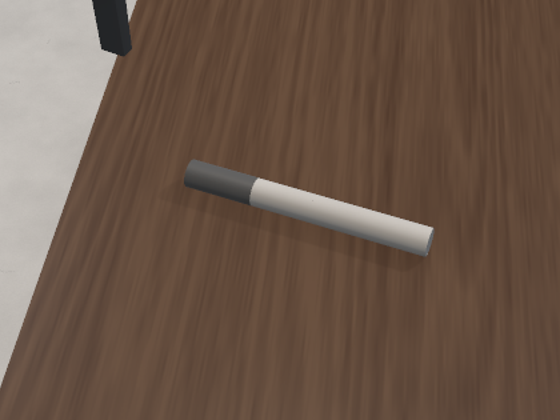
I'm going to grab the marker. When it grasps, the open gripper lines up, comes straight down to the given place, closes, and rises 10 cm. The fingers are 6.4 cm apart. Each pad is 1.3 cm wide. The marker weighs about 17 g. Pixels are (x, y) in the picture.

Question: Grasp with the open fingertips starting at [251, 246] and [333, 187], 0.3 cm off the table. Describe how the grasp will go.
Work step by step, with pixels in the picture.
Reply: Way in: clear.
The fingers overlap it by 1.3 cm from their tips.
Width at the pads: 2.1 cm
Once gripped, the pads press on it head-on.
Weight: about 17 g
Center of mass: [305, 206], 0.3 cm horizontally from the middle of where it's gripped
The pads can hold that.
Answer: It's held firmly, and lifts cleanly.
